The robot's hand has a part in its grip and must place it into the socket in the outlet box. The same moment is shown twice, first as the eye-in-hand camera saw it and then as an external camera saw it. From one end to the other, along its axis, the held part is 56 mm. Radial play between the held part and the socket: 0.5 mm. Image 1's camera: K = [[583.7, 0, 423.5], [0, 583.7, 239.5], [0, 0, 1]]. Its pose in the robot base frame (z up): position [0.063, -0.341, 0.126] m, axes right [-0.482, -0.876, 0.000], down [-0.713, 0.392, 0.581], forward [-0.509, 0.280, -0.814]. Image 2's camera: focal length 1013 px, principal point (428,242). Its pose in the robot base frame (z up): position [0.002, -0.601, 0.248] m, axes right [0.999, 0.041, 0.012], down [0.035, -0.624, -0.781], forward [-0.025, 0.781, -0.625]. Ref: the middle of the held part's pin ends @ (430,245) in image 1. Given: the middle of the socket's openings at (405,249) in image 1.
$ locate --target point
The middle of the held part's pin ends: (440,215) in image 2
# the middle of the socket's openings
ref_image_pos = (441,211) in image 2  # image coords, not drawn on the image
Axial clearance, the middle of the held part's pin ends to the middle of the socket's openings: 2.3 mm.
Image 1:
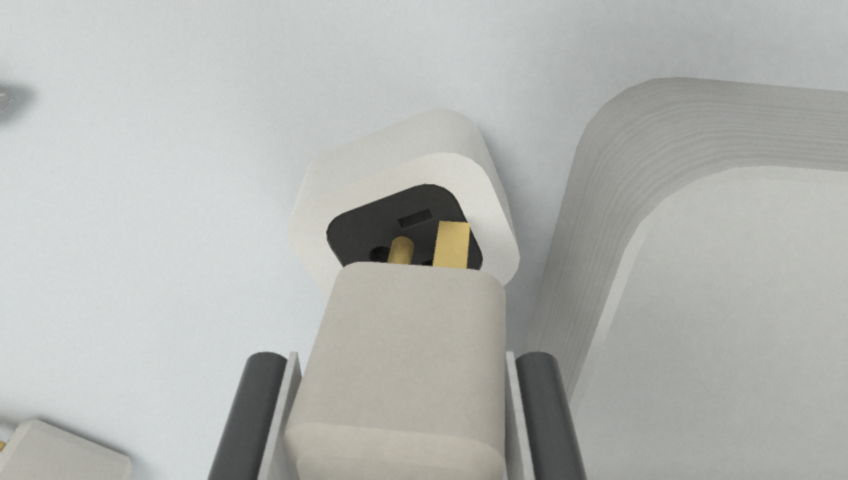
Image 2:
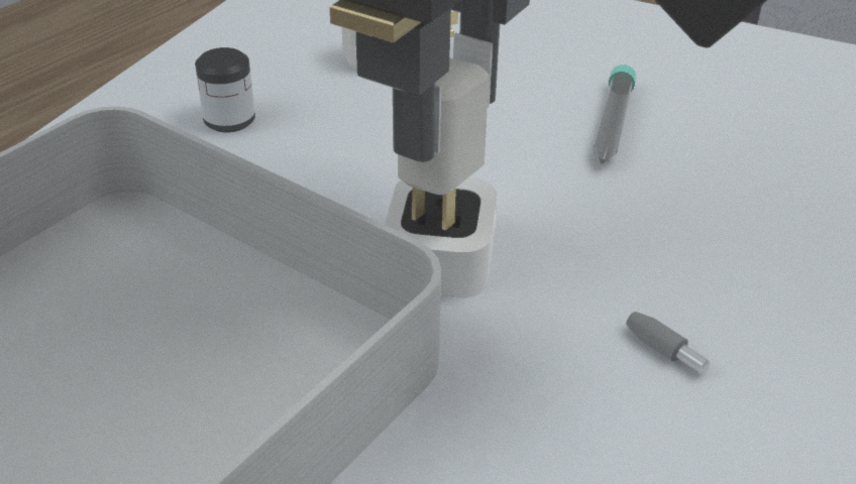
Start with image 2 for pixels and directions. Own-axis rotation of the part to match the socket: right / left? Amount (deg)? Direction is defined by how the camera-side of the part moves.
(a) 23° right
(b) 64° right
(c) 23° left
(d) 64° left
a

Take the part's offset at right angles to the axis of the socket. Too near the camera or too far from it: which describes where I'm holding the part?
Too near the camera.

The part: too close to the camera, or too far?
Too close

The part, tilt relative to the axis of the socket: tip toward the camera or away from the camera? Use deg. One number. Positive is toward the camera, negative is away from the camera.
+7

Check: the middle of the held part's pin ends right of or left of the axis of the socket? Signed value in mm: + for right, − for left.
0

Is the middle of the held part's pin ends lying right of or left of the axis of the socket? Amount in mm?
0 mm
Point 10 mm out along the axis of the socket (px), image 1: (404,277)
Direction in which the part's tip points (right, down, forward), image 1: [0.11, -0.63, 0.77]
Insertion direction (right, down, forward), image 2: [-0.01, 0.78, 0.62]
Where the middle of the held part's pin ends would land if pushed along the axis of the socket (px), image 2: (440,220)
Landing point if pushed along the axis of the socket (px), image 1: (430,239)

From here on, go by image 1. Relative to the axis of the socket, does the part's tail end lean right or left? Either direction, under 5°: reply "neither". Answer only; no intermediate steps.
Left

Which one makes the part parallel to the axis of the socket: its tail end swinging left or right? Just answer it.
Right
